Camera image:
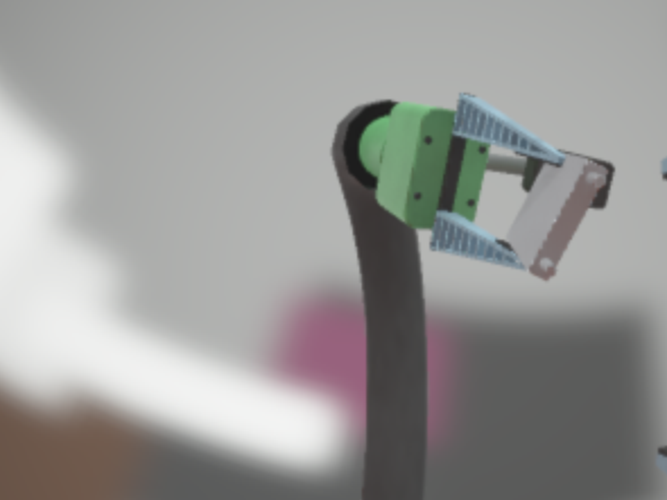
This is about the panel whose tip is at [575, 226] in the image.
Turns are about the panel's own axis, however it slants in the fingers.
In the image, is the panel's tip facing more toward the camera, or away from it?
toward
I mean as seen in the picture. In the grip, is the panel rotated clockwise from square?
yes
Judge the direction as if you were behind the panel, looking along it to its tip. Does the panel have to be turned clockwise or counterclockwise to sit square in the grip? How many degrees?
clockwise, 16°
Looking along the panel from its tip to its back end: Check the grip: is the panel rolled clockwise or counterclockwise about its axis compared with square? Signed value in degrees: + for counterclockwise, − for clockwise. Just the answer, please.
-16
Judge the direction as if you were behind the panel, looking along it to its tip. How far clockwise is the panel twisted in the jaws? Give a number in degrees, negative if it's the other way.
-16
